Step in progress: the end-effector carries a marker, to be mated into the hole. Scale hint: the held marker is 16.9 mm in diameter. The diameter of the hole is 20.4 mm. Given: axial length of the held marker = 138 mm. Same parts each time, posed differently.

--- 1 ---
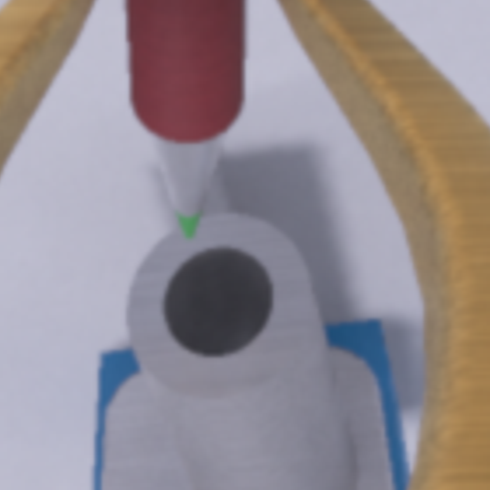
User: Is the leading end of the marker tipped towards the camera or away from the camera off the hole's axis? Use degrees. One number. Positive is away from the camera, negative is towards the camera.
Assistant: 5
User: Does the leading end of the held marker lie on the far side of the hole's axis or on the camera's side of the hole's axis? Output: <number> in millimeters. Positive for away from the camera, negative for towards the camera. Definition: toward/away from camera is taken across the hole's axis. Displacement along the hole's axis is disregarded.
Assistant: -6

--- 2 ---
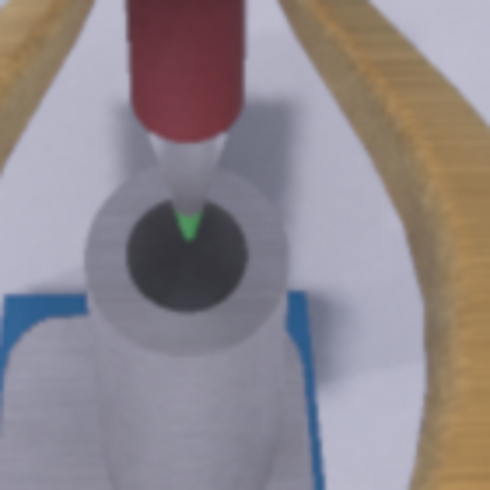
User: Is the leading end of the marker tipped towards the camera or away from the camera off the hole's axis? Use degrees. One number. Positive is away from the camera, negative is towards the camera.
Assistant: 0
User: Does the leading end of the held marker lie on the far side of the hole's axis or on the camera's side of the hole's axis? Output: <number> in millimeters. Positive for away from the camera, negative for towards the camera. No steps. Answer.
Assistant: 0

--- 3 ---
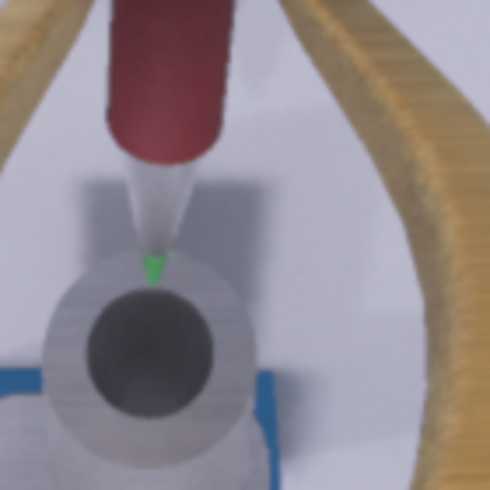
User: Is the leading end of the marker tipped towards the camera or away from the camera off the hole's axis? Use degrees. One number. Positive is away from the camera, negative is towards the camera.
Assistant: -6
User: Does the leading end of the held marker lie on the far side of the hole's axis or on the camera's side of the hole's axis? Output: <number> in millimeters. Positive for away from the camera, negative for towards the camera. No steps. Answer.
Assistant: 5

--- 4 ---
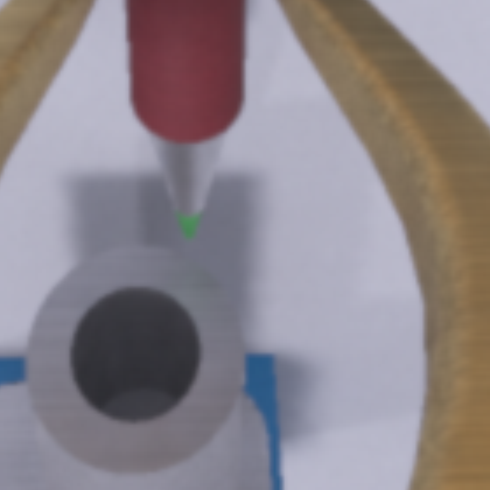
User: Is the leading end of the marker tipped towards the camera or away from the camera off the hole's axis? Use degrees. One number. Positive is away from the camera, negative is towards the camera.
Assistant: -2
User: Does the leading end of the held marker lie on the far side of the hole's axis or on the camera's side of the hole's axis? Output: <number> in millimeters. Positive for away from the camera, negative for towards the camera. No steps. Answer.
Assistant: 15

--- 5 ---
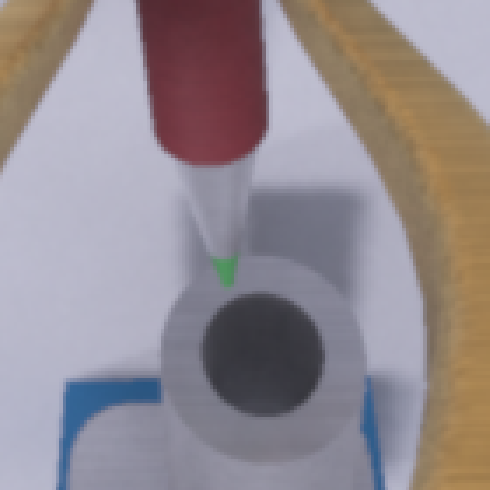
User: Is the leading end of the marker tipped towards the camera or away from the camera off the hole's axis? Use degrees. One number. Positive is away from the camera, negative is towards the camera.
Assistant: -5
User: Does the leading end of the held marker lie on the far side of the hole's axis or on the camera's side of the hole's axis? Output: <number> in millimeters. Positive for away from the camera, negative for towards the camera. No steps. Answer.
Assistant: 0

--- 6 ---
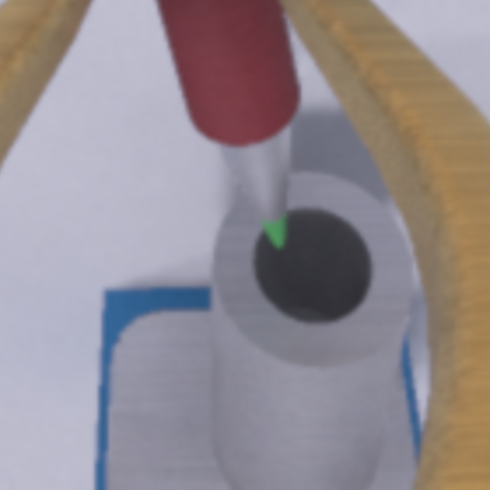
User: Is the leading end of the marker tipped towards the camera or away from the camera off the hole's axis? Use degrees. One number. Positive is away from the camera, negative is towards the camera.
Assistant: -2
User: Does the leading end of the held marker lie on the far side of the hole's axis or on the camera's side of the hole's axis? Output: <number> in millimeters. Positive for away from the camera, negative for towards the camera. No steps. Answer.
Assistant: -5

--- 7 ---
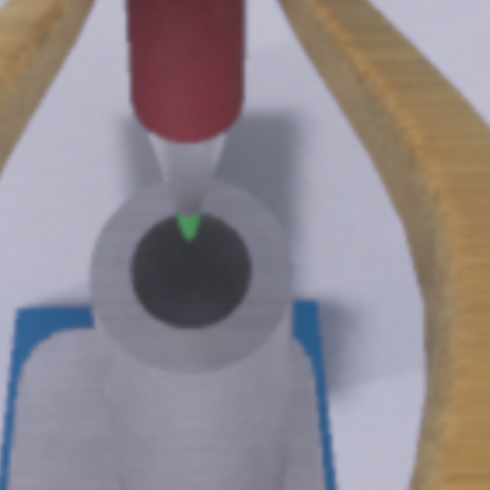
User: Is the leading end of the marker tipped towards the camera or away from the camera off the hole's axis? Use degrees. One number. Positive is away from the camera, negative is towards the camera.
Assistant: 0
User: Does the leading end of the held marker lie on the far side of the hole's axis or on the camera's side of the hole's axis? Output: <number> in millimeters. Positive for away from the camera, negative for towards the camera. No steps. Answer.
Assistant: 1

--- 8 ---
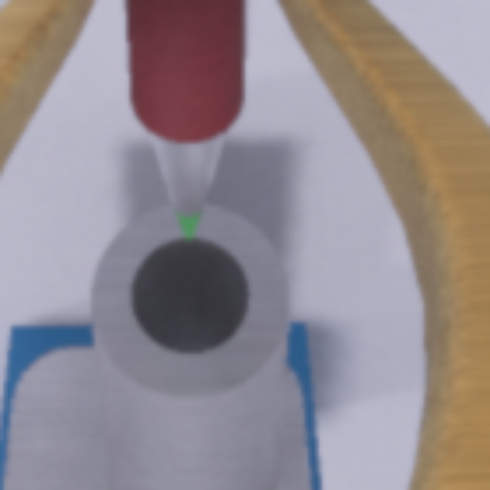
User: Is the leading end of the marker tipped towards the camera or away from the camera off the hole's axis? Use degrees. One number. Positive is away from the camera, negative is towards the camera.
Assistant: 0
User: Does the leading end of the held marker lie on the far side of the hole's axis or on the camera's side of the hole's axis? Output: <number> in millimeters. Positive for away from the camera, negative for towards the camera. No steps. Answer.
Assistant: 0
